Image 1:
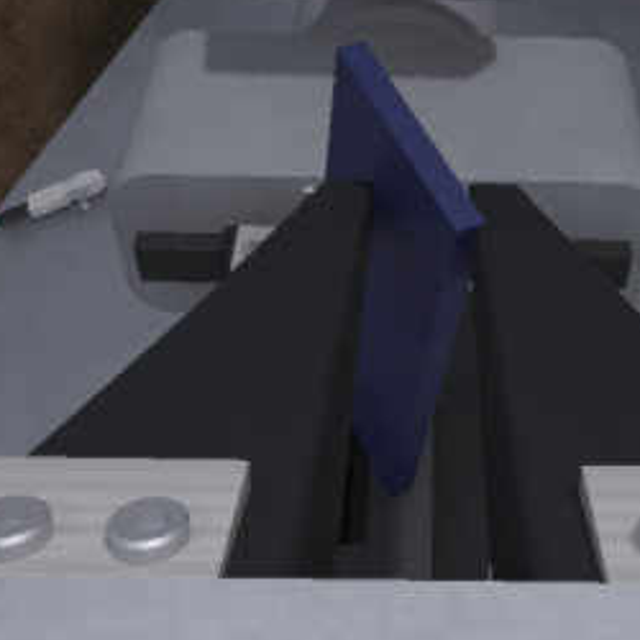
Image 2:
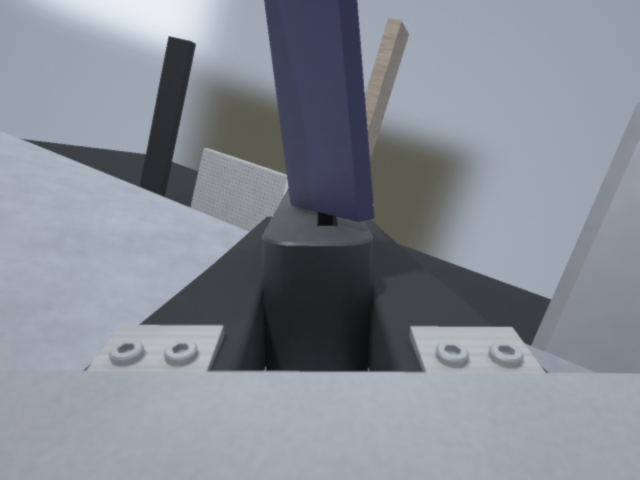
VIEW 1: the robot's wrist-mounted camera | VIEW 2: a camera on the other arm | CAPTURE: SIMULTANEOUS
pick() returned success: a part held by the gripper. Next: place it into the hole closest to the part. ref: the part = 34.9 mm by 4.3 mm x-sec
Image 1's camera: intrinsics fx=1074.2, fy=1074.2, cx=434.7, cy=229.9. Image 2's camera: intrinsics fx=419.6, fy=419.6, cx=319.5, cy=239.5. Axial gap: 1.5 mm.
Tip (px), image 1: (358, 413)
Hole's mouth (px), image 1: (357, 450)
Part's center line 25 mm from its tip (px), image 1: (371, 339)
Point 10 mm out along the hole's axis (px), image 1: (355, 424)
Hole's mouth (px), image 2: (326, 211)
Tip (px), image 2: (327, 211)
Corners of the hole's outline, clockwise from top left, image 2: (317, 201), (333, 201), (338, 226), (317, 226)
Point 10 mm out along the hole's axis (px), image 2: (326, 174)
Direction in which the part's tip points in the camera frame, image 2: [0.11, 0.96, 0.25]
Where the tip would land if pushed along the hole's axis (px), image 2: (326, 216)
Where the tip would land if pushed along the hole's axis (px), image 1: (358, 417)
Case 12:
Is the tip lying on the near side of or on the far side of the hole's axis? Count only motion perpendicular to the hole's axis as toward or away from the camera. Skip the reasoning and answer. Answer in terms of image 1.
Far side
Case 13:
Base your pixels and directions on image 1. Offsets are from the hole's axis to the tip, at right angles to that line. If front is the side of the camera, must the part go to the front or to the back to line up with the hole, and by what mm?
To the front, 7 mm.
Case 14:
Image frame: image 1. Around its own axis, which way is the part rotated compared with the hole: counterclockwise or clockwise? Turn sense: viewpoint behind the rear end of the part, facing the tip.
Counterclockwise
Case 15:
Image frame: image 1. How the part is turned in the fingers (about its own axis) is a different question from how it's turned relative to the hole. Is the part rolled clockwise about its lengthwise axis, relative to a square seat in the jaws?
No
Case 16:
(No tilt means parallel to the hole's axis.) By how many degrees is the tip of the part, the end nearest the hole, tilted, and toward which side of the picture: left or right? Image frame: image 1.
7° to the left
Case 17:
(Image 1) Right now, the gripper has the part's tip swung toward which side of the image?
Left
